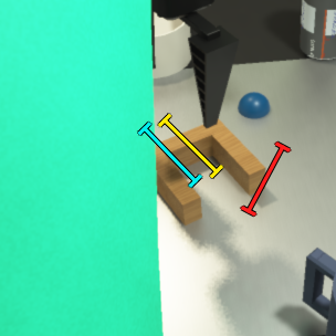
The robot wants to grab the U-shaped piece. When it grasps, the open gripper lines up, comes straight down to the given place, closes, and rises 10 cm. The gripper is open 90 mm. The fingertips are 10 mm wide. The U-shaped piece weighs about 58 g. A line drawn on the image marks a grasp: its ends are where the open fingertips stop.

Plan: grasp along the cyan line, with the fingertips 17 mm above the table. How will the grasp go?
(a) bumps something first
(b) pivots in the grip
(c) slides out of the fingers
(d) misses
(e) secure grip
e
